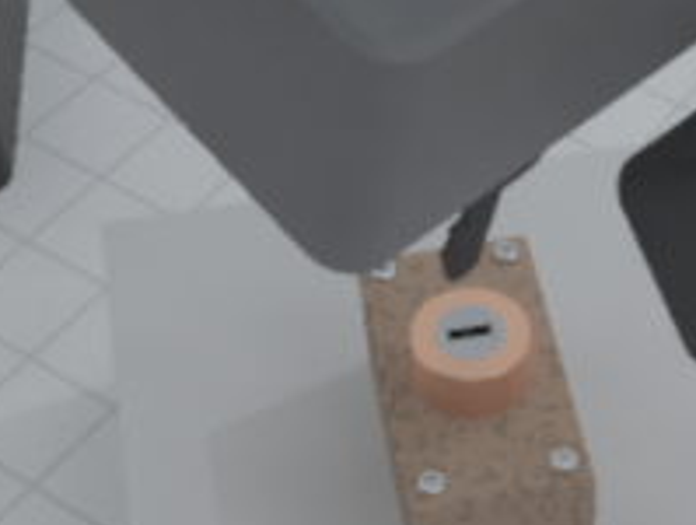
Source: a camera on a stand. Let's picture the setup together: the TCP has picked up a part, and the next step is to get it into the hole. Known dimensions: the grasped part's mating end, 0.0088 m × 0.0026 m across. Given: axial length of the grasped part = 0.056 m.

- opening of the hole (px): (469, 332)
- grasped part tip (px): (452, 276)
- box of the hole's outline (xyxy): [446, 323, 493, 341]
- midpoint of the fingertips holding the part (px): (492, 137)
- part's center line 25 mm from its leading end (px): (474, 208)
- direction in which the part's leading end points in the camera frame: [-0.24, 0.38, 0.89]
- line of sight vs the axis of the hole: 41°
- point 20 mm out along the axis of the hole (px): (465, 265)
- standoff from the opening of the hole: 20 mm
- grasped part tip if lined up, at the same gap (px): (465, 264)
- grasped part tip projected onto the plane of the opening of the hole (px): (457, 343)
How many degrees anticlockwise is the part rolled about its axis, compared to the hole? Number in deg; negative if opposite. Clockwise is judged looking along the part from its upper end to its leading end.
23
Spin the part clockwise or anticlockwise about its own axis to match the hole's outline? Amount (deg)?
clockwise, 23°
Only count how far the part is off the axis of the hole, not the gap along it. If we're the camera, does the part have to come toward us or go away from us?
away from us
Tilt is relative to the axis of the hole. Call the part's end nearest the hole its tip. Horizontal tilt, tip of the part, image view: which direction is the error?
Left
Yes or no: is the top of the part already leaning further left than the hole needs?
no
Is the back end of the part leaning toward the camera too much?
Yes
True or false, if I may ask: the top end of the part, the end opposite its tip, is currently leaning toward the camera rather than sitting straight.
True
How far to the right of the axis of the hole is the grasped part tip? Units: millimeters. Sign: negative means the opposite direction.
-3
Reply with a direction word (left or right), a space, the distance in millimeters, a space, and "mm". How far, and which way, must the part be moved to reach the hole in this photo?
right 3 mm
